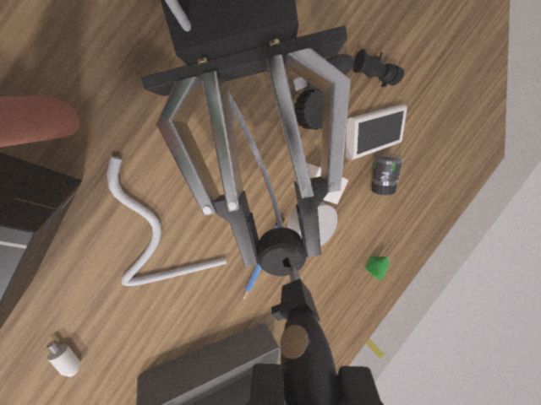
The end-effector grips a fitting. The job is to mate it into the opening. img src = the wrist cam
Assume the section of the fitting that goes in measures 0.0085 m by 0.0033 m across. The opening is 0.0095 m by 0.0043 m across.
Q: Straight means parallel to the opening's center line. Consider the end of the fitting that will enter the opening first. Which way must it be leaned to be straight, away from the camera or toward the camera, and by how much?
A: Toward the camera, 5°
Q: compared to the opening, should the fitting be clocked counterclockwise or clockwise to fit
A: clockwise
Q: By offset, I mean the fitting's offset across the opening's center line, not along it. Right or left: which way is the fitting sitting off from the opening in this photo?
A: right
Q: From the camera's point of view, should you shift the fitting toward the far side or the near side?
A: The far side
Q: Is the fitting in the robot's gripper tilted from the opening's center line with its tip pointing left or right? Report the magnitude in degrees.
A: right, 1 degree
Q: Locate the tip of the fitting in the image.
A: [293, 270]
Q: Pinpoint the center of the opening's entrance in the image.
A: [286, 263]
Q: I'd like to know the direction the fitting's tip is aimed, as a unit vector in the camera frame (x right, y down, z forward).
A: [-0.01, -0.49, 0.87]
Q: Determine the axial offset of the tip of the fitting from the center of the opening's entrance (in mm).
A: 11 mm
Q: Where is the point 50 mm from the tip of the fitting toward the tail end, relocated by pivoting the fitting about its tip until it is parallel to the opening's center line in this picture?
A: [313, 388]
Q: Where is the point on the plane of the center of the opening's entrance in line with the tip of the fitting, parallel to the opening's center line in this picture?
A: [291, 255]
